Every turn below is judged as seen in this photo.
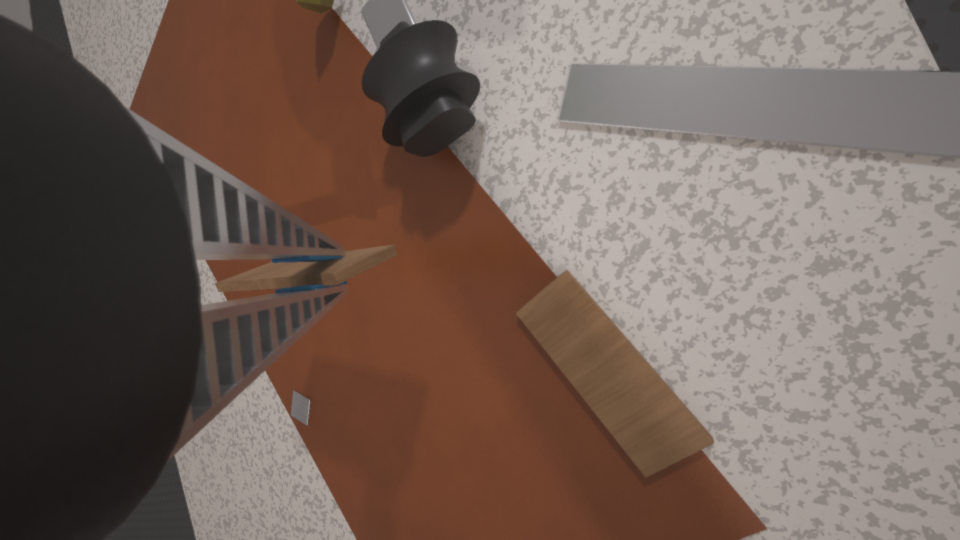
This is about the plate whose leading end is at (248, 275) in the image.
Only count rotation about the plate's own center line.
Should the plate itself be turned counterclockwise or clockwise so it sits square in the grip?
clockwise

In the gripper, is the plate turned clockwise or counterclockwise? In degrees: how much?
16.6° counterclockwise
